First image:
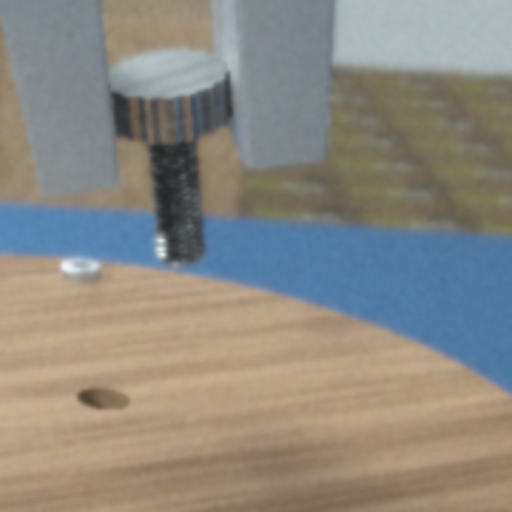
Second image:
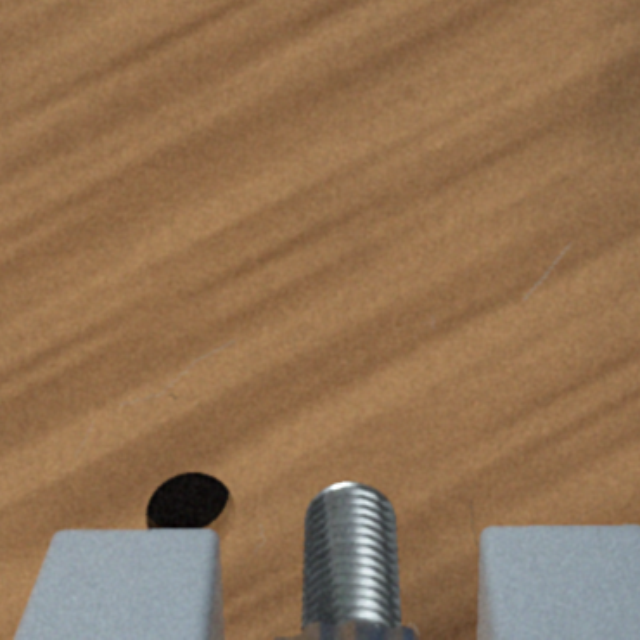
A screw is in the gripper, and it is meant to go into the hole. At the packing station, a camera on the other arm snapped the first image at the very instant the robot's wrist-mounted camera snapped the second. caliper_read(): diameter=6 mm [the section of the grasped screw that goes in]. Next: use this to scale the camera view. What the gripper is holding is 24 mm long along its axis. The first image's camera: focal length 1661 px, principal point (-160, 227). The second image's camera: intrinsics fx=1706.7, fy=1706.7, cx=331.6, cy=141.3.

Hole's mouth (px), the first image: (103, 399)
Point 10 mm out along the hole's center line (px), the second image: (206, 580)
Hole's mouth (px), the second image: (190, 513)
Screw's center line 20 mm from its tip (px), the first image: (168, 104)
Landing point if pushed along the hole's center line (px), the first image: (169, 380)
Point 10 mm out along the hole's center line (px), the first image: (110, 321)
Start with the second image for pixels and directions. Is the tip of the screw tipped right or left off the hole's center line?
Right
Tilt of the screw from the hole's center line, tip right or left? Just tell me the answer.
Right
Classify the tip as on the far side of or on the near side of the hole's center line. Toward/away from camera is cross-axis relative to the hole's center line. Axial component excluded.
Near side
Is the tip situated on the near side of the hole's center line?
Yes
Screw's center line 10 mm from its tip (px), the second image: (351, 622)
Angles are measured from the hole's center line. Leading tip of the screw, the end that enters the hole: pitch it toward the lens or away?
Away
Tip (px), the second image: (350, 517)
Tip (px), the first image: (181, 256)
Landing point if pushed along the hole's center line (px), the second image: (306, 416)
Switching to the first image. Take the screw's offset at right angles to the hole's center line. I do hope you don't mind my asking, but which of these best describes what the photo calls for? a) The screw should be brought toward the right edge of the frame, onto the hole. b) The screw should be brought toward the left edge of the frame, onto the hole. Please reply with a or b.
b
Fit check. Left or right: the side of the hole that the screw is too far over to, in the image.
Right
